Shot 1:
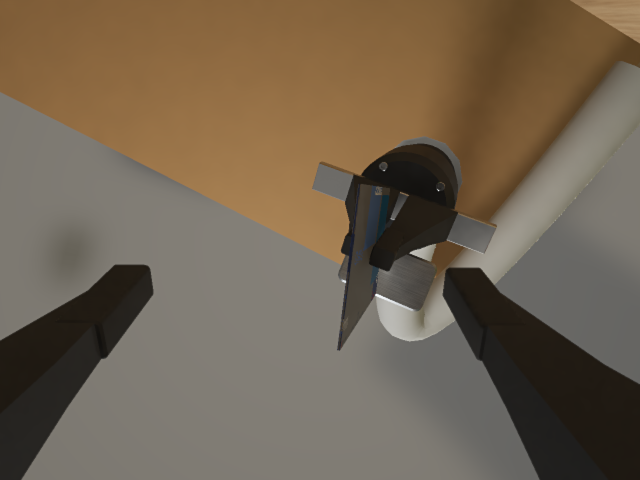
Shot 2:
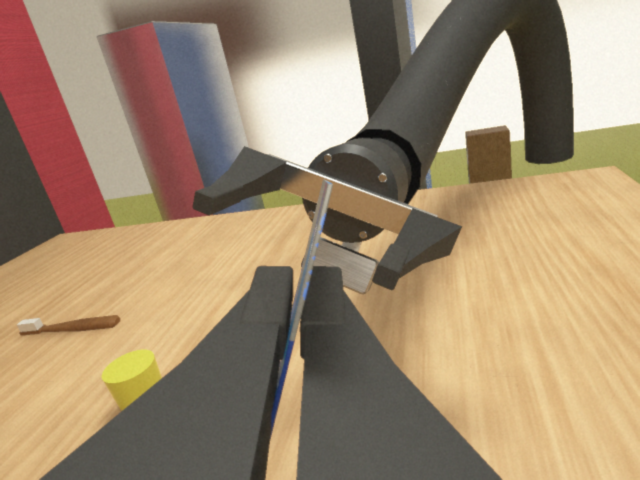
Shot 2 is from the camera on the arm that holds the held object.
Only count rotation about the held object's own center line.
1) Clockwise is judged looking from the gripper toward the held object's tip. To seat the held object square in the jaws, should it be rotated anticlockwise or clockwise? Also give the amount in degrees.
anticlockwise, 13 deg

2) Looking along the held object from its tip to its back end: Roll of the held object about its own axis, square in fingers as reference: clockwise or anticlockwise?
anticlockwise

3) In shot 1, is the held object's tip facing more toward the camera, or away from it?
toward

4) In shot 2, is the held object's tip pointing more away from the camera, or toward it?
away
